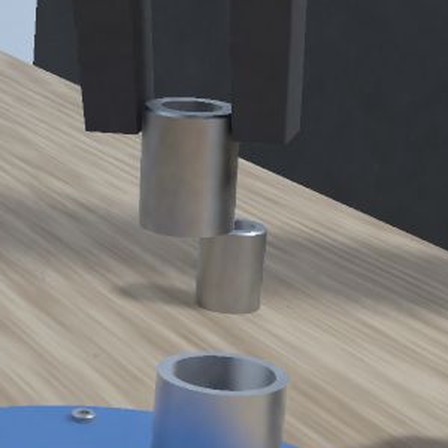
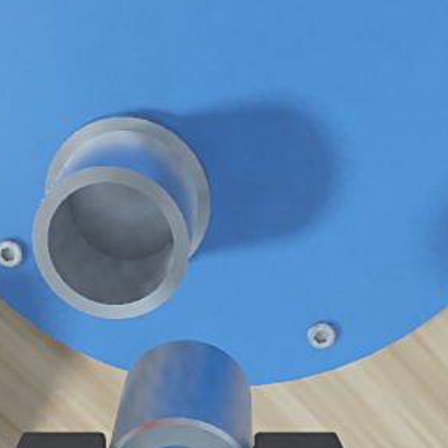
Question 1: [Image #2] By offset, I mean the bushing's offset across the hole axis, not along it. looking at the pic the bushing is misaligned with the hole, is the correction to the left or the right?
to the left

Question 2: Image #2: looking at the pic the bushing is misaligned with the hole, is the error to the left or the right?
to the right

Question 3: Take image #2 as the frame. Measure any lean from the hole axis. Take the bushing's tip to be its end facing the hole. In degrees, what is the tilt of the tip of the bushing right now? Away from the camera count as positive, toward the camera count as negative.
+3°

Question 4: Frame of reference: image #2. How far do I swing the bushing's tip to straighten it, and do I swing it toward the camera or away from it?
3°, toward the camera

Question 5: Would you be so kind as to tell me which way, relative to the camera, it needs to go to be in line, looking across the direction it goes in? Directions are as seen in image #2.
Toward the camera

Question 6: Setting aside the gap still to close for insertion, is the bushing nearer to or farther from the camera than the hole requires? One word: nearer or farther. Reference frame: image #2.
farther

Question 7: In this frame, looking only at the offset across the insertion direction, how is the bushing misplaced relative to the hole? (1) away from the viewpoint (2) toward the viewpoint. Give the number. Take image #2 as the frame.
1
